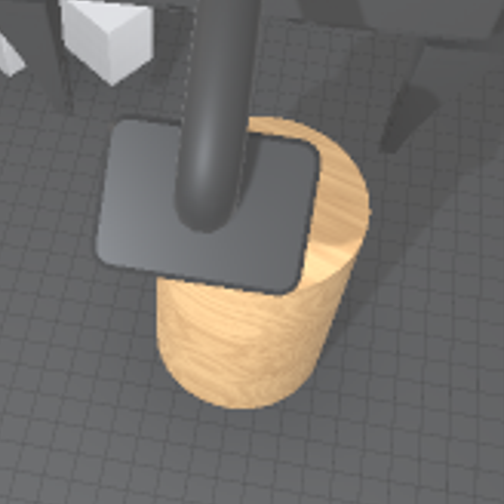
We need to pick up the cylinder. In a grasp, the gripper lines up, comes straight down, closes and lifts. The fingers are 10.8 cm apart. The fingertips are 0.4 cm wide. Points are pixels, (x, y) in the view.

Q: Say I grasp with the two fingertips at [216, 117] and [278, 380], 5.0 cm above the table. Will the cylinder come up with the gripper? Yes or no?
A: Yes
